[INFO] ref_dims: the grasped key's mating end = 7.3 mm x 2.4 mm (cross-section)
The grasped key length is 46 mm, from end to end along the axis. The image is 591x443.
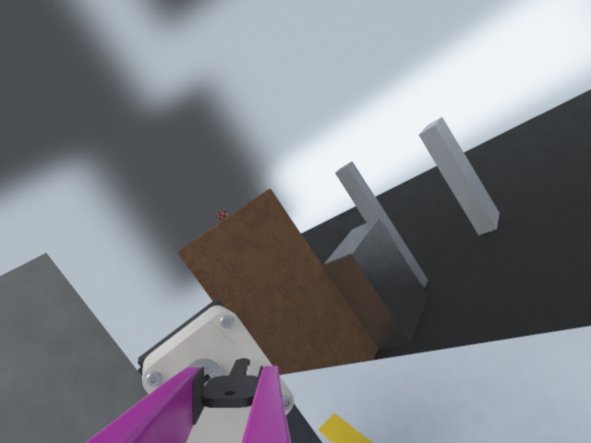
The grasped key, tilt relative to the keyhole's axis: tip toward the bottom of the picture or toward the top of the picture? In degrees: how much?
up, 5.2 deg
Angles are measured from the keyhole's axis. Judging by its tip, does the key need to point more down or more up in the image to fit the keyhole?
down
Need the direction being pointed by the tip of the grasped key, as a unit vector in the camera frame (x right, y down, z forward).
[0.00, 0.02, 1.00]
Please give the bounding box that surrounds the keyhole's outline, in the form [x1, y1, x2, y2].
[193, 373, 211, 389]
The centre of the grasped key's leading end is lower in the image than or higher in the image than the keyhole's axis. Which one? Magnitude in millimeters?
higher, 8.3 mm
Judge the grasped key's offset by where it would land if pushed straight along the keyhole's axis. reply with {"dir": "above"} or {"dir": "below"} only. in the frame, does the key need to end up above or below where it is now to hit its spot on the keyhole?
{"dir": "below"}
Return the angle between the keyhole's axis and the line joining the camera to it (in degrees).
17.7 deg
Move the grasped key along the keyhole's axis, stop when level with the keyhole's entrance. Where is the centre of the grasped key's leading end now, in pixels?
(243, 359)
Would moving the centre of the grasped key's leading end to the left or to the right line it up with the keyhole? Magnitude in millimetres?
left, 19.5 mm
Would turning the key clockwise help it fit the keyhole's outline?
No.
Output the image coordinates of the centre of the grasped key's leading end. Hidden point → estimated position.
(244, 360)
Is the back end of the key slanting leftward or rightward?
It slants leftward.
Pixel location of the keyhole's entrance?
(202, 381)
